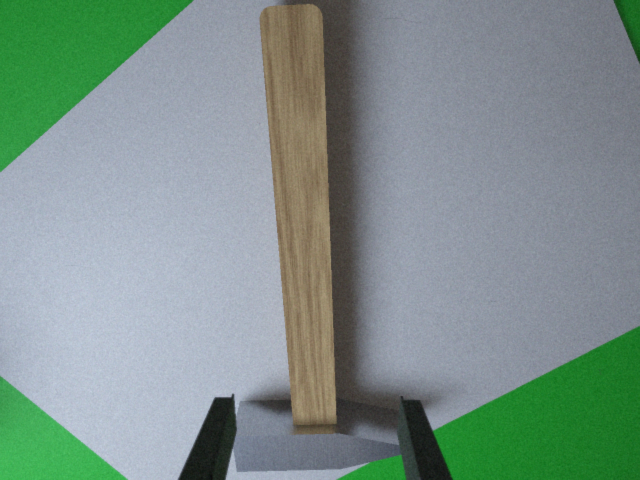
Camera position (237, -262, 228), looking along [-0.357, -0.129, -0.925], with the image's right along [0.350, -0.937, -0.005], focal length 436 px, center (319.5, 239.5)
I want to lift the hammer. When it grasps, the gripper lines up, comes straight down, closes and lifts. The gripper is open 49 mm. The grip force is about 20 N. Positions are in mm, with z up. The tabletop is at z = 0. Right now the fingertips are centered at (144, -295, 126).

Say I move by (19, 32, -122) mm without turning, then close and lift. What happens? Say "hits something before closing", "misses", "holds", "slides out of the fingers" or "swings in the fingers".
hits something before closing

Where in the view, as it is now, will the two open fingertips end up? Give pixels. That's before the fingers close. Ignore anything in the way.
(230, 200) and (322, 201)

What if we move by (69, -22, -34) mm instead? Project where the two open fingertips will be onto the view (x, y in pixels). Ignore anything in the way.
(380, 197) and (531, 199)

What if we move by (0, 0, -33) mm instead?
(252, 346) and (384, 347)

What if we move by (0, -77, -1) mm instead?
(463, 474) and (613, 476)

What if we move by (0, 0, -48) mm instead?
(257, 323) and (379, 324)

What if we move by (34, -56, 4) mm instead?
(458, 391) and (633, 394)

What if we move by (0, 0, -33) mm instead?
(252, 345) and (384, 347)
